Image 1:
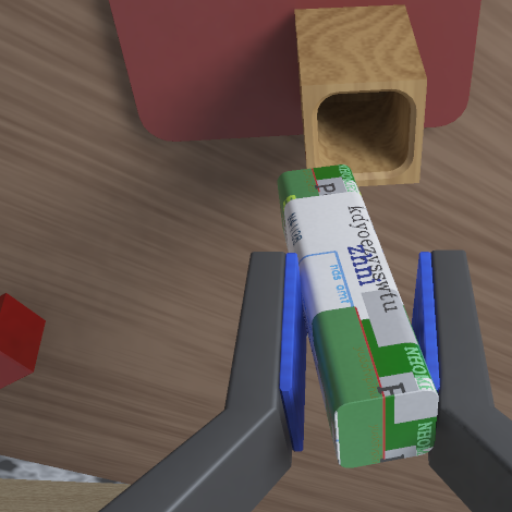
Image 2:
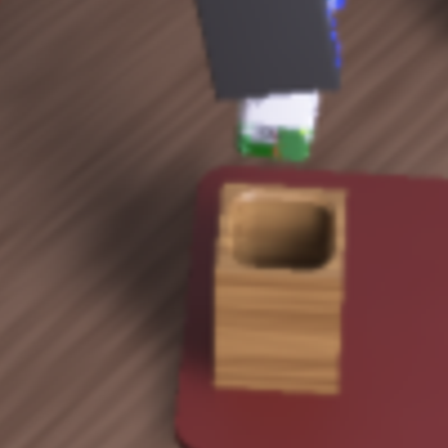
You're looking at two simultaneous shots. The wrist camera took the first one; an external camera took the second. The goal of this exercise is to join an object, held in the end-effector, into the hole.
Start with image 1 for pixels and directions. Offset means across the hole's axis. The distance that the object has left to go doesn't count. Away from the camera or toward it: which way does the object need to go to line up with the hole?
toward
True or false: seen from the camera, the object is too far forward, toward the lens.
False
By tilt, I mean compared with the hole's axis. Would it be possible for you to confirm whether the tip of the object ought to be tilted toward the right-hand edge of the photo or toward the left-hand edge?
It ought to be tilted toward the right-hand edge.
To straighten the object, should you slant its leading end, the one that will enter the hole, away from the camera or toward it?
toward
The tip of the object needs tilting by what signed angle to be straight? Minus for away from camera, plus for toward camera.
+5°
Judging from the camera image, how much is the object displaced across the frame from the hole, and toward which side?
11.5 mm toward the left
